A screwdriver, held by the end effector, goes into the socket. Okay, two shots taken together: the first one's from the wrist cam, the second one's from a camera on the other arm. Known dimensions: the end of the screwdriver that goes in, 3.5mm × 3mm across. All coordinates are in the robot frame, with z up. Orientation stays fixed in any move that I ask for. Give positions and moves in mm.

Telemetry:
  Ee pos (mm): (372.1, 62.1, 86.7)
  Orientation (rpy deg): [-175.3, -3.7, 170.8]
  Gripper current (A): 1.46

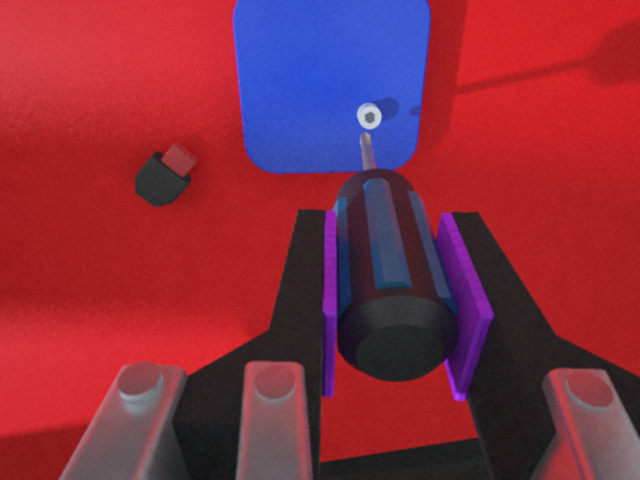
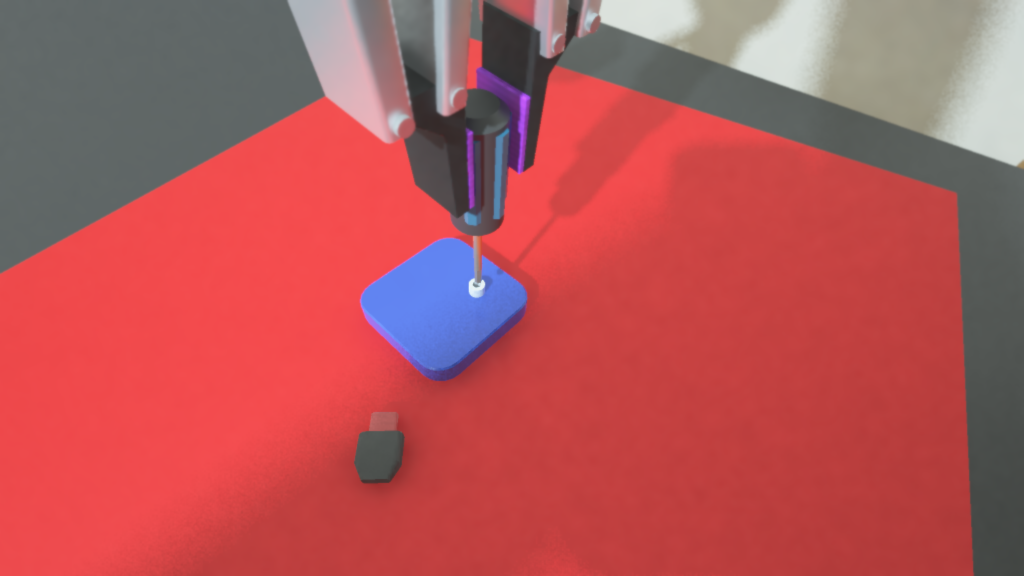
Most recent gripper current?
1.46 A

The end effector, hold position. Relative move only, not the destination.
(0.0, 0.0, 0.0)
